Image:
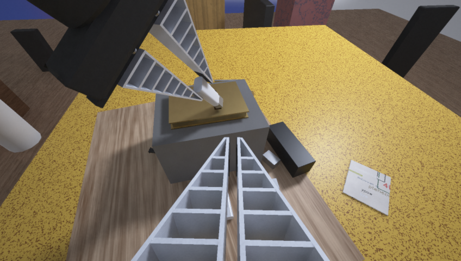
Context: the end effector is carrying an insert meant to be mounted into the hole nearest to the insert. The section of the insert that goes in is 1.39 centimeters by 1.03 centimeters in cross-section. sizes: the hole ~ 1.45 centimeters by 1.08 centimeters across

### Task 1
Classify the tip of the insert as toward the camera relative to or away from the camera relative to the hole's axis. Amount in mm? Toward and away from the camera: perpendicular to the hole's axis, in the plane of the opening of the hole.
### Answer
Hard to tell from this view: somewhere between 6.0 mm toward and 5.0 mm away. A closer look or another angle would help.
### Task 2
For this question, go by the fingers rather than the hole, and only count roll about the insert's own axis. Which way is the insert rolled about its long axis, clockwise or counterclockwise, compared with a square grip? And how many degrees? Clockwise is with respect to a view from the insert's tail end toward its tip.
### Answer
Can't tell exactly from this view: probably between 15° counterclockwise and 55° counterclockwise. I'd look again from closer, or from another side.
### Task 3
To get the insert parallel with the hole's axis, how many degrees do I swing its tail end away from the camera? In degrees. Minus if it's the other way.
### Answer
+22
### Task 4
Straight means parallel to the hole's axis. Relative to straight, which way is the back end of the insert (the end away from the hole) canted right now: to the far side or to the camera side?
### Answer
Camera side
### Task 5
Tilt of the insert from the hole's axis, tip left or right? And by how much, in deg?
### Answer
28° right
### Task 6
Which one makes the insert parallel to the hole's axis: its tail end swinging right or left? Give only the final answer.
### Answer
right
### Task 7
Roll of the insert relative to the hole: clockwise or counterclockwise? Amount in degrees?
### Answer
Unclear from this view: probably between 51° clockwise and 12° clockwise. I'd look again from closer, or from another side.
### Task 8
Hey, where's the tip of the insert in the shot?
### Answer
[220, 103]
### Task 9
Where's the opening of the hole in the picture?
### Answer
[217, 106]
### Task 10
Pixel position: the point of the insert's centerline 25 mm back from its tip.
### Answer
[211, 96]
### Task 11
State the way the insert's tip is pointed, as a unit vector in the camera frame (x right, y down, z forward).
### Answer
[0.43, 0.29, 0.85]
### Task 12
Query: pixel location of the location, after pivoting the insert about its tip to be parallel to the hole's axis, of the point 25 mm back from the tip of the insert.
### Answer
[219, 89]
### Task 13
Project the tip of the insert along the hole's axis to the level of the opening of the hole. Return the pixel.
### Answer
[220, 107]
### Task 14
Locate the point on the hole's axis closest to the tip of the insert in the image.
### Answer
[217, 103]
